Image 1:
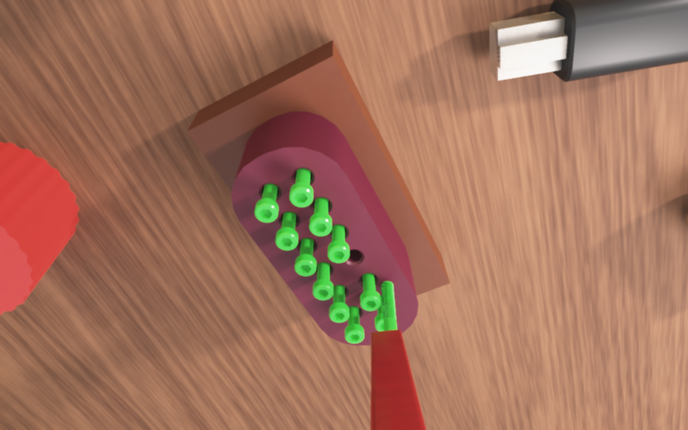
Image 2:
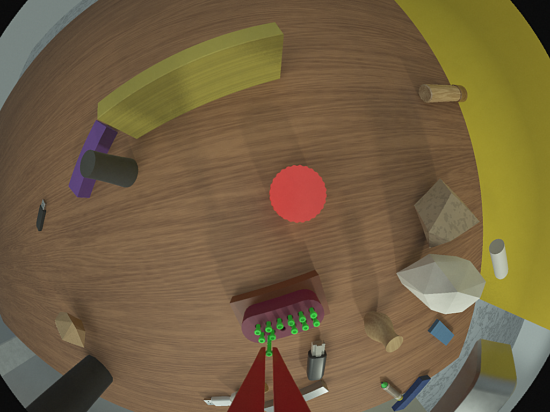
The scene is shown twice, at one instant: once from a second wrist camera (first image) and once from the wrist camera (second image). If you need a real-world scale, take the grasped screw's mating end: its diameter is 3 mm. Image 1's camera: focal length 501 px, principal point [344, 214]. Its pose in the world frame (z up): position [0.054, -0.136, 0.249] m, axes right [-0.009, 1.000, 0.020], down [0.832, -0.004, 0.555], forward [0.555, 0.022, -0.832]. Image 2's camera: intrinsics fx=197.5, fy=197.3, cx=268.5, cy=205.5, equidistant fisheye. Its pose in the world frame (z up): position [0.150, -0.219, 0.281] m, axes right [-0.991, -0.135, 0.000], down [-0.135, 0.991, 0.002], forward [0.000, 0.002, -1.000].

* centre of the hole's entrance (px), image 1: [353, 257]
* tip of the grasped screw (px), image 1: [387, 285]
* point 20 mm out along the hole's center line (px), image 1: [357, 319]
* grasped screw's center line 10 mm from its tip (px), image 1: [389, 315]
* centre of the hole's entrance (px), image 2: [282, 328]
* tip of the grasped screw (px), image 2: [269, 336]
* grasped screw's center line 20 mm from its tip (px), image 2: [269, 352]
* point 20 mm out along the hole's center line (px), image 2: [284, 345]
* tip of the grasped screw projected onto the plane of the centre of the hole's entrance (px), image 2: [269, 336]
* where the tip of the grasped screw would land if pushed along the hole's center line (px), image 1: [387, 284]
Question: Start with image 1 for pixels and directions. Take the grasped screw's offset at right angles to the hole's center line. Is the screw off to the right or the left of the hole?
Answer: It's off to the right.
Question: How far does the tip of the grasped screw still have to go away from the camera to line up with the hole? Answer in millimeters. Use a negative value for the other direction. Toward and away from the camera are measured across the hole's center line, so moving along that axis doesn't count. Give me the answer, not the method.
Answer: -9.5
